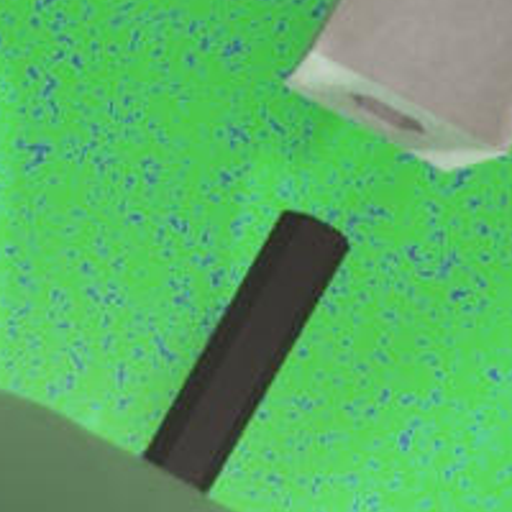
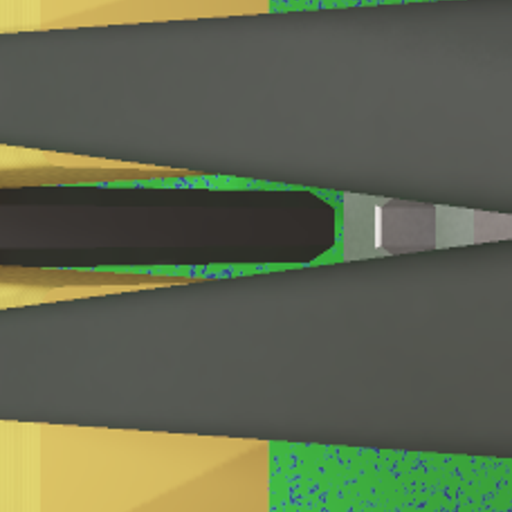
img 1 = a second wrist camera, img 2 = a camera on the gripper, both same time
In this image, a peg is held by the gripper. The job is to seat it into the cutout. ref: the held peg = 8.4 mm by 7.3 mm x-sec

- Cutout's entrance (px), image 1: (384, 116)
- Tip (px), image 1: (317, 225)
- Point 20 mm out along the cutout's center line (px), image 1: (285, 284)
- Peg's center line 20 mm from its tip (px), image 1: (225, 387)
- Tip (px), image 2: (311, 226)
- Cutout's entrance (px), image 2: (404, 226)
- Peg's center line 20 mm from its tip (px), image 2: (181, 226)
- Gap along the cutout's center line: 12.8 mm
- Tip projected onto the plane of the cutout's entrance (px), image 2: (395, 226)
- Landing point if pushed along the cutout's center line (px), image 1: (381, 117)

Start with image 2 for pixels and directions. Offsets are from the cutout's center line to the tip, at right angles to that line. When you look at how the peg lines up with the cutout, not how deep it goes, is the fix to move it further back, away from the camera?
No

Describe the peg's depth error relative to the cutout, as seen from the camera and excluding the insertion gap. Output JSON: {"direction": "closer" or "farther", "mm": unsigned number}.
{"direction": "farther", "mm": 1.3}

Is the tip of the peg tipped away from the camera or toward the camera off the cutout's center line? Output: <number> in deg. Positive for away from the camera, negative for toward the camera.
6.0

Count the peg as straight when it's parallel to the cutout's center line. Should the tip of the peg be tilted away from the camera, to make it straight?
No

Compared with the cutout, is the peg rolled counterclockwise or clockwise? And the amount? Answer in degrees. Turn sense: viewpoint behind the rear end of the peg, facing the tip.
0.0 degrees
